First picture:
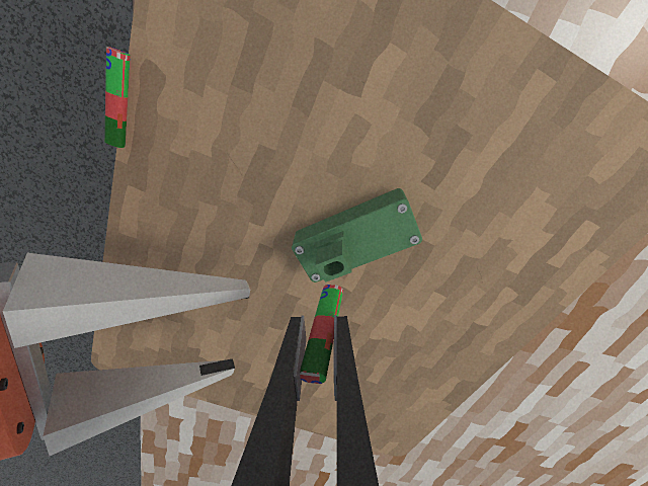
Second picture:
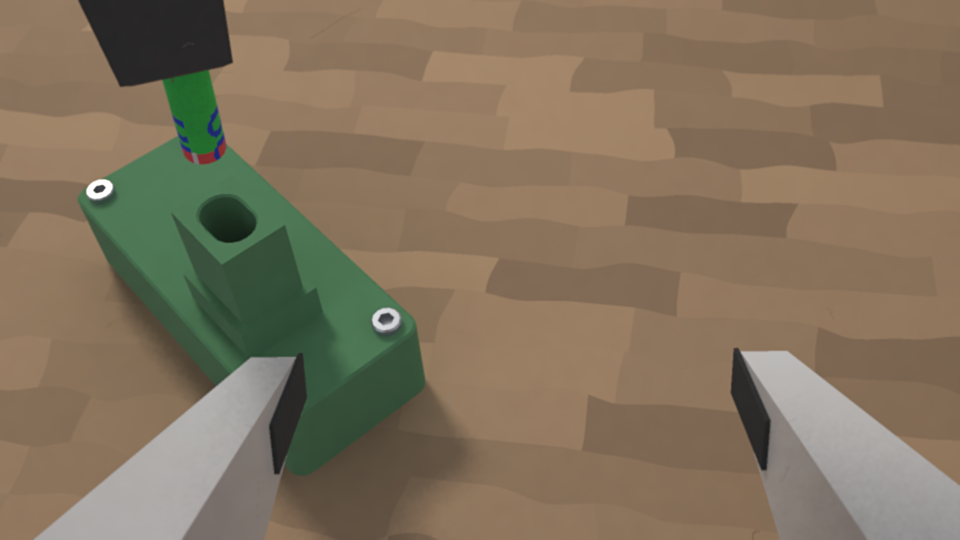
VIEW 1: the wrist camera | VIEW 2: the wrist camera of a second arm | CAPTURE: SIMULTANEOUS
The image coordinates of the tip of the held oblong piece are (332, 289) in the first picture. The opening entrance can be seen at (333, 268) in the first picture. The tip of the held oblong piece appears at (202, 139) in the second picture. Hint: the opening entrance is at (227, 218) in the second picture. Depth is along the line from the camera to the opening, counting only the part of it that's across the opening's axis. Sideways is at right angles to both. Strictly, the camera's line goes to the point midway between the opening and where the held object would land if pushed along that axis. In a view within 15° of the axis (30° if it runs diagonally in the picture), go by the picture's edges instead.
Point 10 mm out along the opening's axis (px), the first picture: (333, 277)
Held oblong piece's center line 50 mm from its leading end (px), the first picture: (315, 361)
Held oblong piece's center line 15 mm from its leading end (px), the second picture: (188, 83)
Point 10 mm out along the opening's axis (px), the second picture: (214, 182)
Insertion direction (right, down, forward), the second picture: [0.05, 0.63, 0.77]
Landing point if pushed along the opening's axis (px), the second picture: (229, 217)
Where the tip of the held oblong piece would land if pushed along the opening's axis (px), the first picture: (333, 269)
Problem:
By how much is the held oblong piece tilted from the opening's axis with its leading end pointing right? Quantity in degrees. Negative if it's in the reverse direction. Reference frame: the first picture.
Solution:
+7
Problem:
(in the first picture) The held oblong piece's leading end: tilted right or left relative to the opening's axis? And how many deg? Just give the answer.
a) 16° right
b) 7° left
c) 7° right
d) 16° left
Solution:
c
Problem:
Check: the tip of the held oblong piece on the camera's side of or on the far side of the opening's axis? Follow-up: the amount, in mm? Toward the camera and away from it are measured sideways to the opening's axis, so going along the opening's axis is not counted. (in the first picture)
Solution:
0 mm
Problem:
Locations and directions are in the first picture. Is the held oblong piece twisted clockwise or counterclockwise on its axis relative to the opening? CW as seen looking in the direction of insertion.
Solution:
Clockwise
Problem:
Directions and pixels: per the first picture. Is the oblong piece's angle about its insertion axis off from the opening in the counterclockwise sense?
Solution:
No.
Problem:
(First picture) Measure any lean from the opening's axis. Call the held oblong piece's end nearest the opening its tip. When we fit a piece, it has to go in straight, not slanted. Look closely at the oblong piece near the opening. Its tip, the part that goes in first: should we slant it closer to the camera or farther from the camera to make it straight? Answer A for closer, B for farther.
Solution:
B
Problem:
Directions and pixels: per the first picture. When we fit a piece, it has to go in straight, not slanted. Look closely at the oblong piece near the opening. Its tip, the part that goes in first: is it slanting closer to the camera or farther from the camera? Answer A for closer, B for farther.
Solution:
A
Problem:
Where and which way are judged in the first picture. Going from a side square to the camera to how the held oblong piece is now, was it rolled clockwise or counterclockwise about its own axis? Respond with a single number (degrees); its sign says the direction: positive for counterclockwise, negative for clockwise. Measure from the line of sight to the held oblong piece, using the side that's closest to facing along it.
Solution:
+12
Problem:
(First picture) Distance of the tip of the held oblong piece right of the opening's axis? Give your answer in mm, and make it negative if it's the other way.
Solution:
0
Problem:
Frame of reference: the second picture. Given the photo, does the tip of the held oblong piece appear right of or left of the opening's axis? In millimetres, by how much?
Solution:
0 mm
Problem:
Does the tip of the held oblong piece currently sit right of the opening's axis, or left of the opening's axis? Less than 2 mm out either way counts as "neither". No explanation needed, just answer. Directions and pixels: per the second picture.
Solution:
neither
